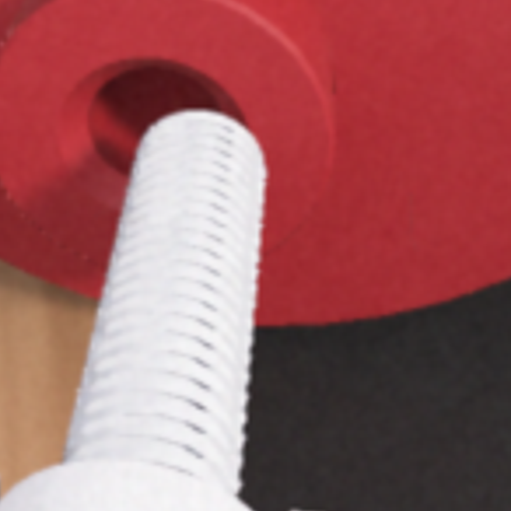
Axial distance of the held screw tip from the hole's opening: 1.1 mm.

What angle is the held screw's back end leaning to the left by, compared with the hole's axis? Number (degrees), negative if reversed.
-1

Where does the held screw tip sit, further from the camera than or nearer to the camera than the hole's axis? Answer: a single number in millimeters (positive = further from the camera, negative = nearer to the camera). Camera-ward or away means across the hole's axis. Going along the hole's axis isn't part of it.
+0.2

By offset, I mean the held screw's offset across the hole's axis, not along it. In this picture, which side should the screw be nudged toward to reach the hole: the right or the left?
It should be nudged toward the left.

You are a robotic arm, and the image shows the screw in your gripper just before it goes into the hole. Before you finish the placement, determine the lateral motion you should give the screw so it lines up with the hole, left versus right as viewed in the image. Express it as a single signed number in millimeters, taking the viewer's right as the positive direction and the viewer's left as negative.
-3.9 mm

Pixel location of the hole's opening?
(153, 141)

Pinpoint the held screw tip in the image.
(200, 163)

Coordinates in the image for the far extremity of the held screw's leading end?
(188, 212)

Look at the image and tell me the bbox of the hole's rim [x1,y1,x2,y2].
[83, 80, 224, 200]

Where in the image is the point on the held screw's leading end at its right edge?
(261, 176)

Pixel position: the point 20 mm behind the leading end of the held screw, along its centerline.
(170, 345)

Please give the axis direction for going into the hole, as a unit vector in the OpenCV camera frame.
[0.17, -0.49, 0.86]

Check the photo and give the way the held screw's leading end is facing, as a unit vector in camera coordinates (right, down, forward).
[0.16, -0.49, 0.86]

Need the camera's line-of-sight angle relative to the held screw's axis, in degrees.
35

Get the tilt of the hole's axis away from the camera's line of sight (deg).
35

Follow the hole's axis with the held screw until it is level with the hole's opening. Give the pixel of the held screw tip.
(201, 154)
